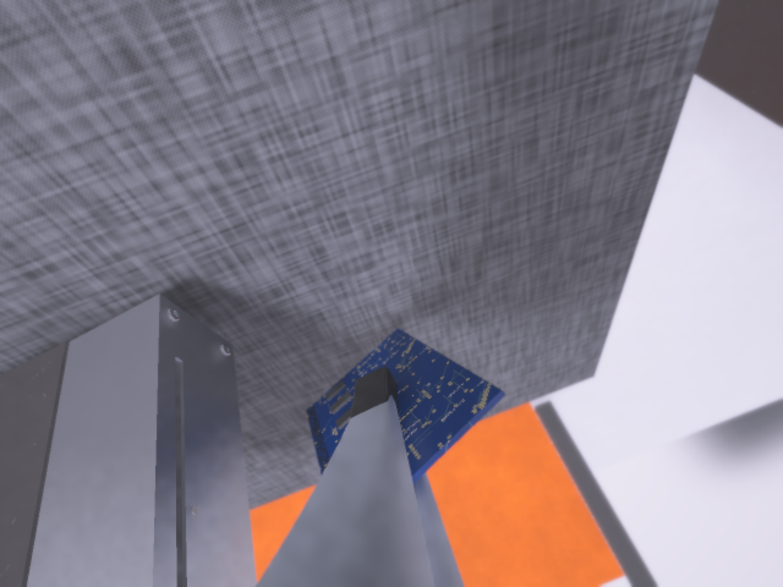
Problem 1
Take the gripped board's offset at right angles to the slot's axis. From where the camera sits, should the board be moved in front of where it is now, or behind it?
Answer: in front
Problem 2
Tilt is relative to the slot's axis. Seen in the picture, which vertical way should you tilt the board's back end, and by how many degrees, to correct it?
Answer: Down, 17°
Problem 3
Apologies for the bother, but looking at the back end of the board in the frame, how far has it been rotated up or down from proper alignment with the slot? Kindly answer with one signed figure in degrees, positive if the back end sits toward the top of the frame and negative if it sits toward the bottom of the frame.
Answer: +17°
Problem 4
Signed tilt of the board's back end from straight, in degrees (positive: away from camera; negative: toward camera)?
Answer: +10°
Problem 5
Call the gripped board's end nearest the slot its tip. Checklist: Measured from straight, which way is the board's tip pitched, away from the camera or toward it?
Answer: The tip is pitched 10° toward the camera.
